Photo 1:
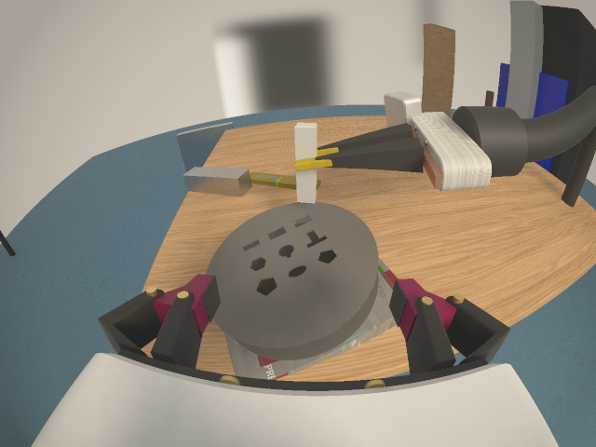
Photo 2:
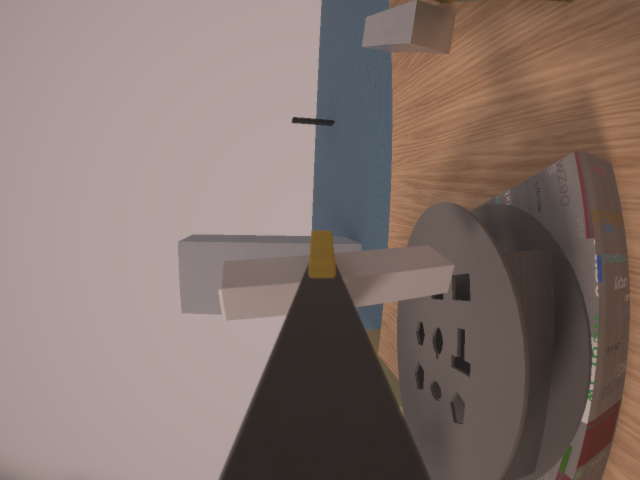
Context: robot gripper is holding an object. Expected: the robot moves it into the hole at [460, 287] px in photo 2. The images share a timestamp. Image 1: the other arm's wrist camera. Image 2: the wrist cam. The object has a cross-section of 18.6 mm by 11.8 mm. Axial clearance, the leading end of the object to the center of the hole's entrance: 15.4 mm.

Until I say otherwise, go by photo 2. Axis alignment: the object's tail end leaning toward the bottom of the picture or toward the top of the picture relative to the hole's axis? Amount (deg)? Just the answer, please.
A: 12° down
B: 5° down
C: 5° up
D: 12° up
B

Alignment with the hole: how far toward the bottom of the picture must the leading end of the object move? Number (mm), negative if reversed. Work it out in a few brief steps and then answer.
Leading end at (440, 267), hole at (460, 287)
Gap along the axis ≈ 15.4 mm
Pushed straight in, it lands at (473, 266)
Its miss has a component of 20.5 px toward the top of the picture
Scale that way ≈ 2.3 px/mm
Offset = 20.5 / 2.3 = 8.9 mm
So: 8.9

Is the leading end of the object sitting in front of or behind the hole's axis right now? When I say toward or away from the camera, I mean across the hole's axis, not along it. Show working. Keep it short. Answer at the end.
Photo 2: leading end at (440, 267), hole at (460, 287)
Photo 1: leading end at (306, 200), hole at (302, 220)
Let g be the gap along the axis, d the offset away from photo 2's camera, and s the offset downward in photo 2
s ≈ -8.9 mm
In photo 2 it looks 7.8 mm out along the axis: 0.9 g + 0.44 d + 0.02 s = 7.8
In photo 1 it looks 11.5 mm across the axis (right is positive): -0.98 d + 0.18 s = 11.5
Solving: g = 15.4 mm, d = -13.4 mm
So: in front

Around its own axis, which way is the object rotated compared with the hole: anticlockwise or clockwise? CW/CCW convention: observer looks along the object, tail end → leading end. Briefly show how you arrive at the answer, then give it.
Across its leading end, its midline runs from (438, 277) to (442, 256)
Matched to the hole, that would run from (441, 279) to (438, 255)
So it's rolled about 32° clockwise
So: clockwise

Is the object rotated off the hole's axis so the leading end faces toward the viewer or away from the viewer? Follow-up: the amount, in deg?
away, 12°

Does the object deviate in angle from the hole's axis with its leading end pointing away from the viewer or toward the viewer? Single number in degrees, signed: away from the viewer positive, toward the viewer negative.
12
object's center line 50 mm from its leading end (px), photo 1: (306, 157)
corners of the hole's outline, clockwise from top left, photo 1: (292, 221), (307, 214), (312, 220), (296, 227)
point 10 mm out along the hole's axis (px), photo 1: (299, 213)
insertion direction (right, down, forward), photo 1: [0.25, 0.72, 0.64]
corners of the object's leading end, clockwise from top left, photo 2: (431, 248), (454, 266), (449, 287), (428, 268)
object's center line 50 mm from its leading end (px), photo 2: (318, 281)
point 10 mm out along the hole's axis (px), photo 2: (440, 288)
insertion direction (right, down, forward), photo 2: [1.00, -0.01, 0.01]
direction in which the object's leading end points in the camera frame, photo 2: [0.97, -0.07, 0.23]
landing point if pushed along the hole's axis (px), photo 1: (310, 211)

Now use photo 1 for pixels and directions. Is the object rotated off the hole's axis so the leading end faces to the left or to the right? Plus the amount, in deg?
left, 13°

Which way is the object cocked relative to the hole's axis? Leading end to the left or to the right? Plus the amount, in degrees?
left, 13°
